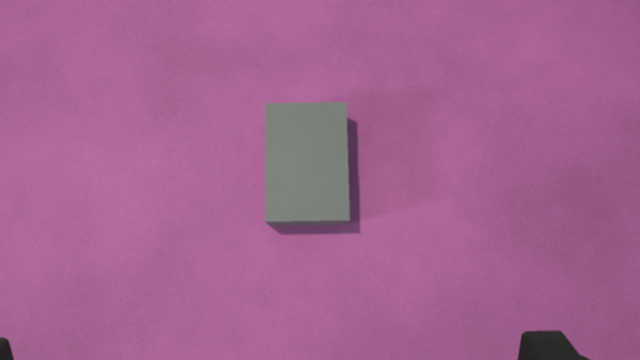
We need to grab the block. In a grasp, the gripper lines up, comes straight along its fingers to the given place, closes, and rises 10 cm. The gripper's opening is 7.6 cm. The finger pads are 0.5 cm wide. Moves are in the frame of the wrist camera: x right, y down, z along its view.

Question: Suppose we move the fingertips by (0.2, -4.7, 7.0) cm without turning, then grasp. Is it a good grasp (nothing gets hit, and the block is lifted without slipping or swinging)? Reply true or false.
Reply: false

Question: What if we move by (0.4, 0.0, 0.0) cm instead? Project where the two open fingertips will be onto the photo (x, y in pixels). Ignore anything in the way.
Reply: (40, 358) and (541, 351)

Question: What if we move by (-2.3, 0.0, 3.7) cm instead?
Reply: (15, 298) and (350, 294)
